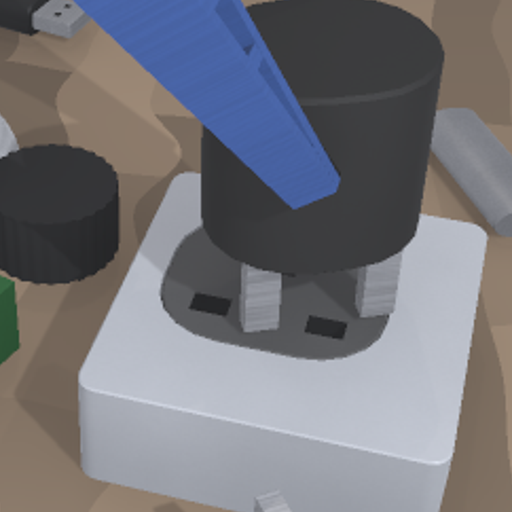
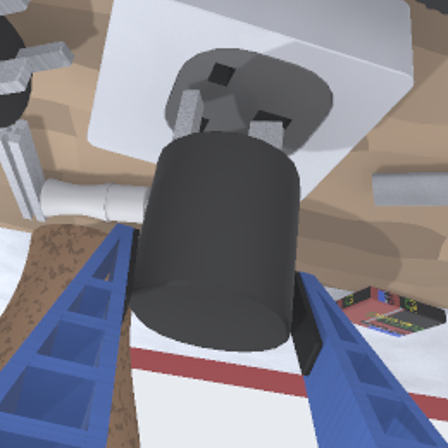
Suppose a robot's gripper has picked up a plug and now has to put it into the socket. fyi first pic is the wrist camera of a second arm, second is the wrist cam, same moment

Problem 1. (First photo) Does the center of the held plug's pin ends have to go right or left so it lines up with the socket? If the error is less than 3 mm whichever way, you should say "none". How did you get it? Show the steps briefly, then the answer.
Leading end at (303, 285), socket at (278, 284)
Gap along the axis ≈ 1.0 mm
Pushed straight in, it lands at (303, 288)
Its miss has a component of 24.8 px right
Scale that way ≈ 5.25 px/mm
Offset = 24.8 / 5.25 = 4.7 mm
Final answer: left
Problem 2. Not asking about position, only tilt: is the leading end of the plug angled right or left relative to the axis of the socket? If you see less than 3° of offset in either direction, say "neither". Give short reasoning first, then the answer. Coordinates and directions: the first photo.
Leading end at (303, 285)
50 mm back along its center line: (322, 53)
If it were straight, that would be at (330, 53)
The difference has a component of 7.5 px left
At about 6.11 px/mm, that's 7.5 / 6.11 = 1.2 mm
Its tail end leans asin(1.2 / 50) = 1° that way, so its leading end points right
Final answer: neither
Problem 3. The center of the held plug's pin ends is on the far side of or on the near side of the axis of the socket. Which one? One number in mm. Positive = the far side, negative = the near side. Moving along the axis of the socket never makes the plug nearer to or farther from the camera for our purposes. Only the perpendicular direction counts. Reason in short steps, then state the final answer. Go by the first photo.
The first photo: leading end at (303, 285), socket at (278, 284)
The second photo: leading end at (238, 124), socket at (244, 111)
Let g be the gap along the axis, d the offset away from the first photo's camera, and s the offset to the right in the first photo
s ≈ 4.7 mm
In the first photo it looks 0.3 mm out along the axis: 0.77 g + 0.64 d - 0.01 s = 0.3
In the second photo it looks -1.1 mm across the axis (right is positive): 0.99 d - 0.1 s = -1.1
Solving: g = 1.0 mm, d = -0.6 mm
Final answer: -0.6
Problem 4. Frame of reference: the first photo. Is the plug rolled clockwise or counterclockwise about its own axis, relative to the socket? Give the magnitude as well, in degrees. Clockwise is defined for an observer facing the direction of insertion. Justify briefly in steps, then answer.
Across its leading end, its midline runs from (230, 294) to (375, 276)
Matched to the socket, that would run from (231, 272) to (377, 298)
So it's rolled about 26° counterclockwise
Final answer: counterclockwise, 26°
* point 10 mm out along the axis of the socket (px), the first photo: (282, 243)
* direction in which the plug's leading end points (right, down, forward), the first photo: [-0.01, 0.75, 0.66]
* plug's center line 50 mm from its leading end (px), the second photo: (209, 314)
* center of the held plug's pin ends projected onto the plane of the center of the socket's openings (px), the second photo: (238, 121)
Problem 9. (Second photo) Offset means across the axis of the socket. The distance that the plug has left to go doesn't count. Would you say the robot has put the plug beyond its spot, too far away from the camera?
Yes
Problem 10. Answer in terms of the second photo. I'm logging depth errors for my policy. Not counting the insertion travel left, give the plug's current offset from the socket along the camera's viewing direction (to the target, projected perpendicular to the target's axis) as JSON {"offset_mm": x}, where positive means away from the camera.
{"offset_mm": 4.6}
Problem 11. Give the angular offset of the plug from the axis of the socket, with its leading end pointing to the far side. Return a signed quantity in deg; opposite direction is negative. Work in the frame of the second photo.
1
